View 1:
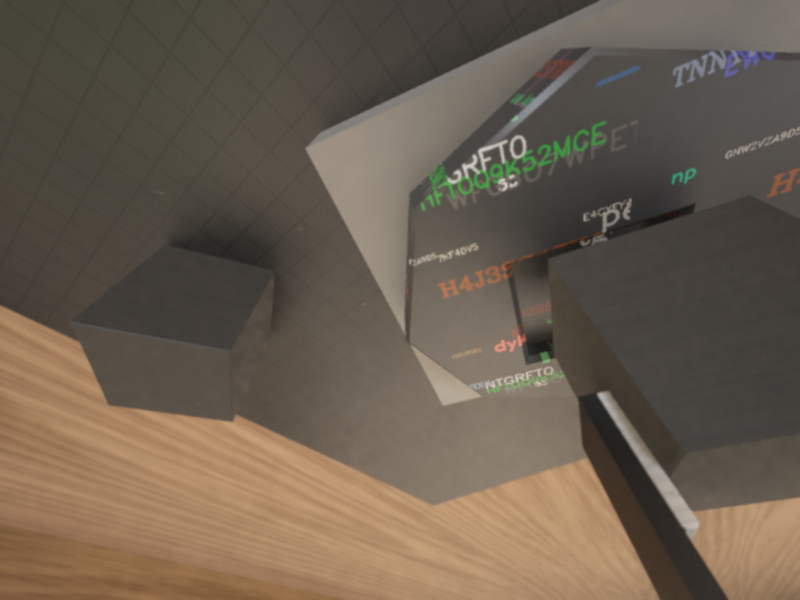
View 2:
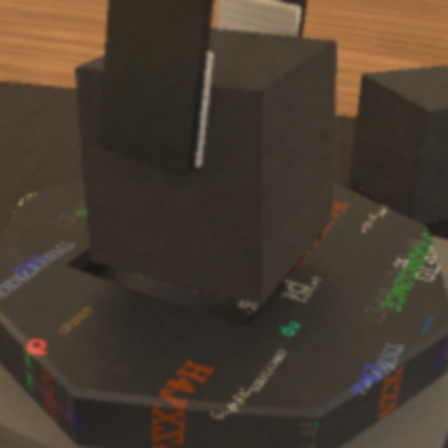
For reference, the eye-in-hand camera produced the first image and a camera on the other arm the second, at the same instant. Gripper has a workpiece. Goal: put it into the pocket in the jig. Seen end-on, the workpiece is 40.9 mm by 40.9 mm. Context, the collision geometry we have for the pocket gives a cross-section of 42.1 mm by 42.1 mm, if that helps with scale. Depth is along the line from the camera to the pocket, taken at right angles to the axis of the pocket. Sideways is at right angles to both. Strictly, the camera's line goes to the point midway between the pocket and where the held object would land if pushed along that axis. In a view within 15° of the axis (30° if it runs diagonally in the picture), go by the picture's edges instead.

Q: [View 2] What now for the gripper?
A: Swing the workpiece's tail end 4.0 deg to the right and 2.1 deg toward the viewer, pivoting on its leading end. Move the workpiece 3.7 mm to the left and 8.1 mm away from the viewer. Then slide it straight in.
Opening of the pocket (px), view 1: x=594, y=300
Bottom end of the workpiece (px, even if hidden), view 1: x=629, y=291
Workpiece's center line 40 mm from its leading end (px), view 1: x=770, y=444
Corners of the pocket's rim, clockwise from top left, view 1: x=513, y=267, x=685, y=213, x=661, y=327, x=530, y=360
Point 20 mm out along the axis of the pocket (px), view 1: x=635, y=349
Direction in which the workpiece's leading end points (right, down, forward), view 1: [-0.05, -0.67, 0.74]
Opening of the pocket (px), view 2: x=200, y=250
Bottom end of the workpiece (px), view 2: x=216, y=242
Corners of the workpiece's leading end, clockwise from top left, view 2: x=94, y=262, x=182, y=194, x=329, y=222, x=261, y=304
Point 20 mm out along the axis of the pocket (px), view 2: x=203, y=174
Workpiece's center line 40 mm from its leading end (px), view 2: x=212, y=73
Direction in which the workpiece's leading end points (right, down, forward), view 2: [0.00, 0.95, 0.32]
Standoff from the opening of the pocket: 6.8 mm
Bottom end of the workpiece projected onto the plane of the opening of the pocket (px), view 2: x=215, y=268
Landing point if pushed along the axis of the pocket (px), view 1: x=615, y=276
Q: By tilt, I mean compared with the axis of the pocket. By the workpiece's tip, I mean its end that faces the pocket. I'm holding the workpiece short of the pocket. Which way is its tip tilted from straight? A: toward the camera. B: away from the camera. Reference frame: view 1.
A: A
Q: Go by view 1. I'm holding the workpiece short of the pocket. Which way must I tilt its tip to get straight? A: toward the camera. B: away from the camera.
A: B
